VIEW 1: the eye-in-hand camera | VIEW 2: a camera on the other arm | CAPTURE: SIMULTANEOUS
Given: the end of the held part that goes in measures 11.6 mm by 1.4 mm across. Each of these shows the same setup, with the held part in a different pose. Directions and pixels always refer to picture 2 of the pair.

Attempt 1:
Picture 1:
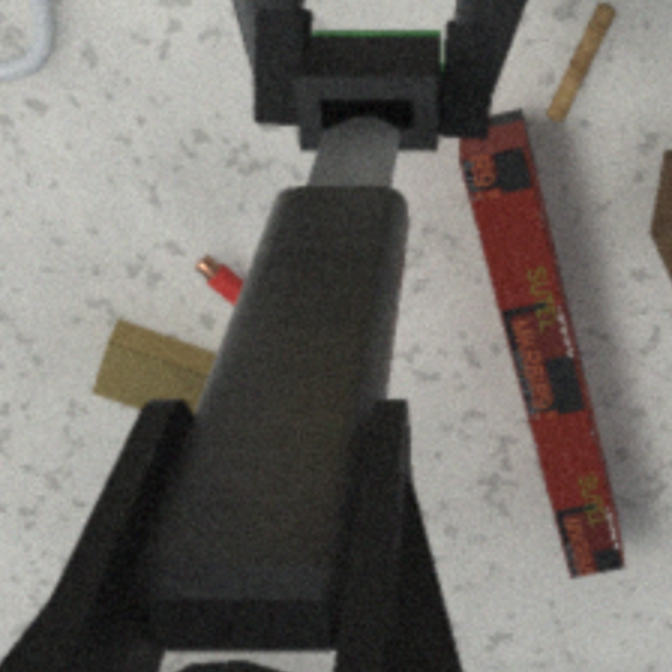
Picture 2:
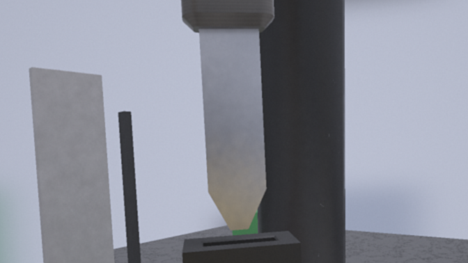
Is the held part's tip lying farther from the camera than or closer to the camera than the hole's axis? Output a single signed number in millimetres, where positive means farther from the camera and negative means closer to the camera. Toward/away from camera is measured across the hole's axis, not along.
0
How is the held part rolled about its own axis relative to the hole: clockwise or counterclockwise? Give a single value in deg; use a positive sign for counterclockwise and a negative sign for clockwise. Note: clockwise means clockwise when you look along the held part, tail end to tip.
0
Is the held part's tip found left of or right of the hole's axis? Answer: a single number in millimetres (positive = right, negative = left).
0
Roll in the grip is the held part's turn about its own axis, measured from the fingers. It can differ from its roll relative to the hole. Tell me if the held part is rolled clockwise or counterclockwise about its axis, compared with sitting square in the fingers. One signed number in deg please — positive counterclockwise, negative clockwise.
0
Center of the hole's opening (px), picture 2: (239,240)

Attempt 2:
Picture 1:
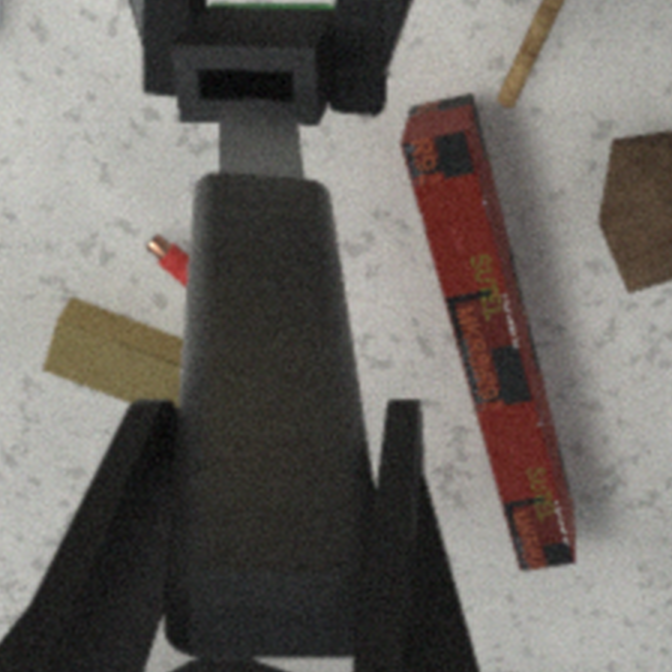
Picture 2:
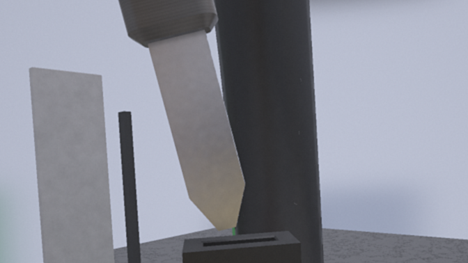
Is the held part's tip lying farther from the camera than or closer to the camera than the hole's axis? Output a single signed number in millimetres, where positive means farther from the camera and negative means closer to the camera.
+2
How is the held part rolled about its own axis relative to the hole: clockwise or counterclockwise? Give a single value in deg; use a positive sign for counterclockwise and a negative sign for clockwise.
-8
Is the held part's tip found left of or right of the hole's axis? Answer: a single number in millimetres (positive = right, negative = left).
-2
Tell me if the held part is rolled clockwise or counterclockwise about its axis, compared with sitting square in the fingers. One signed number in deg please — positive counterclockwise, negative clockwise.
-9
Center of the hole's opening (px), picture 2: (239,240)

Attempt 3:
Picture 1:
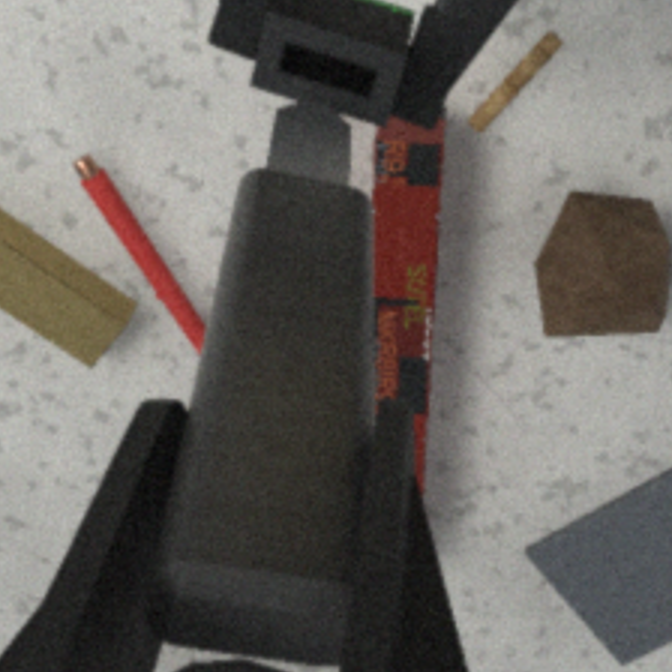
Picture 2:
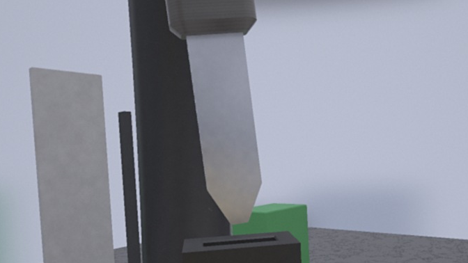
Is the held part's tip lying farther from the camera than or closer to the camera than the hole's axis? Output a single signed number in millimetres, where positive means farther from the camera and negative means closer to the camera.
+5
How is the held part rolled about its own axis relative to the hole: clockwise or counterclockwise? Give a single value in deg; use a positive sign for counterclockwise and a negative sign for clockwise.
+3
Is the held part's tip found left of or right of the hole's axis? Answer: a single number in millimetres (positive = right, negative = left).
0
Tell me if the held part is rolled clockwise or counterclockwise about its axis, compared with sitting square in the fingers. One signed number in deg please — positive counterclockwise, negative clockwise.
-15
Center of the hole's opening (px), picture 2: (239,240)
